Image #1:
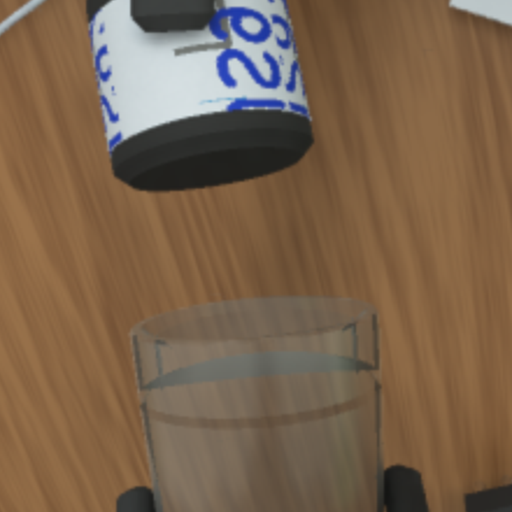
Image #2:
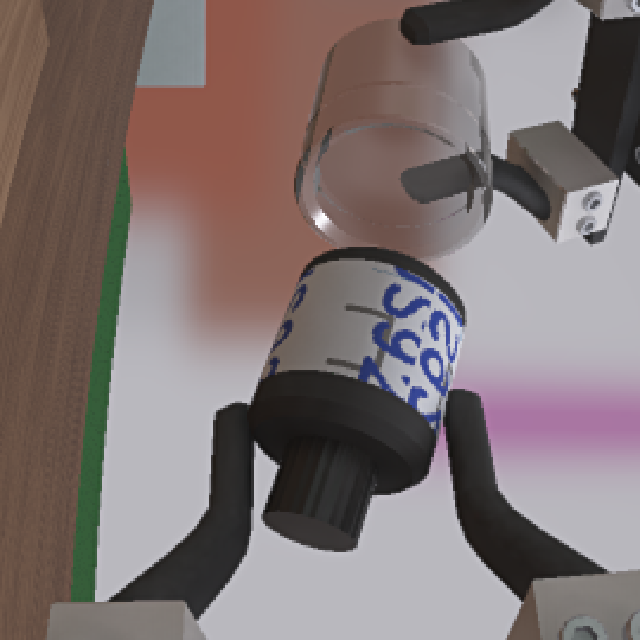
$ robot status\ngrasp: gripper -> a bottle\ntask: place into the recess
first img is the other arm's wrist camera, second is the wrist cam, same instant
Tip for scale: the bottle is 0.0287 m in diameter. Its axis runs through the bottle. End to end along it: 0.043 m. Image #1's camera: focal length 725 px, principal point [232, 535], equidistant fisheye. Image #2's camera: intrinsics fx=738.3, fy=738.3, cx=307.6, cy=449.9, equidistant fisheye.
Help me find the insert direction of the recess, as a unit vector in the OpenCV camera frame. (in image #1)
[0.10, 0.89, 0.45]
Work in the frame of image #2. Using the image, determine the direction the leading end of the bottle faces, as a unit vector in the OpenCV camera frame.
[0.30, -0.87, 0.39]
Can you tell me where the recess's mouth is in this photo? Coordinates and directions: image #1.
[253, 314]
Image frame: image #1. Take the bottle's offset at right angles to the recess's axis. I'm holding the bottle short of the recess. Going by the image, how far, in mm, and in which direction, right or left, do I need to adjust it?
3.3 mm, right
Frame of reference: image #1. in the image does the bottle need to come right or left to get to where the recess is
right
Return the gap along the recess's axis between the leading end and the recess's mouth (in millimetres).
21.8
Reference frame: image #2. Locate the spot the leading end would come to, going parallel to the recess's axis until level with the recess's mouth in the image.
[393, 210]
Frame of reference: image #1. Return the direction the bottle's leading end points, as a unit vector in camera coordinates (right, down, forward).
[0.17, 0.94, 0.29]
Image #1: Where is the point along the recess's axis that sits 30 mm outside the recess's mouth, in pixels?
[233, 113]
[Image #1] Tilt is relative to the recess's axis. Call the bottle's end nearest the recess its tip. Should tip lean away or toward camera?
away
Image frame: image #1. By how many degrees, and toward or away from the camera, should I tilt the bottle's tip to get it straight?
10 degrees, away from the camera.
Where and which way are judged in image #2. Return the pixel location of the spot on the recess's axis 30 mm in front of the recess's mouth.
[379, 320]
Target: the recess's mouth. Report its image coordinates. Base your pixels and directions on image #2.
[392, 197]
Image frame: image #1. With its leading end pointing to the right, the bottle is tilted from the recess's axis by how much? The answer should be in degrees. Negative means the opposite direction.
4
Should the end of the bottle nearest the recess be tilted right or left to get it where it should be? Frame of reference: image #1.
left
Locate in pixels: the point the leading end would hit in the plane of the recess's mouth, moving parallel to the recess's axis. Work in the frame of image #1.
[231, 316]
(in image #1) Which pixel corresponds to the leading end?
[215, 170]
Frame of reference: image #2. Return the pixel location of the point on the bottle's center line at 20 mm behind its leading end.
[352, 395]
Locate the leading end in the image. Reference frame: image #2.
[384, 296]
